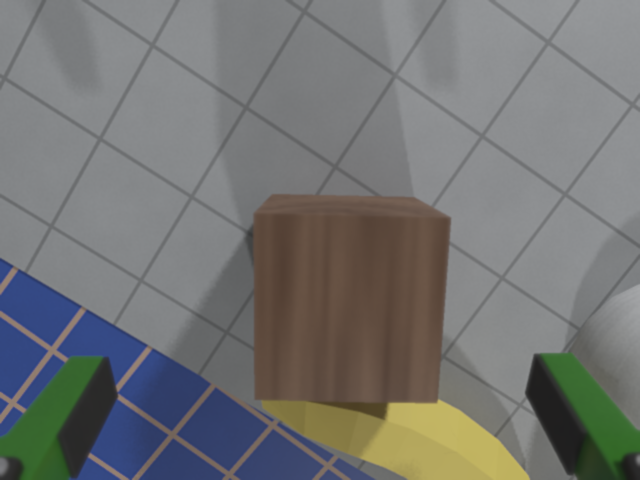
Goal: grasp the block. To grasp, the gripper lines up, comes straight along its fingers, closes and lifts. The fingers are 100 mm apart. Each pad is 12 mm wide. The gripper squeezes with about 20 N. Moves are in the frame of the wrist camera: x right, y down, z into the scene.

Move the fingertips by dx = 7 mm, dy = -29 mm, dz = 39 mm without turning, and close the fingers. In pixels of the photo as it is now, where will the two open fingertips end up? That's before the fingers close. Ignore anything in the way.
(187, 252) and (498, 250)

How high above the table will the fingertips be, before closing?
13 mm

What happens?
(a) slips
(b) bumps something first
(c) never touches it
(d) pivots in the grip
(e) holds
e
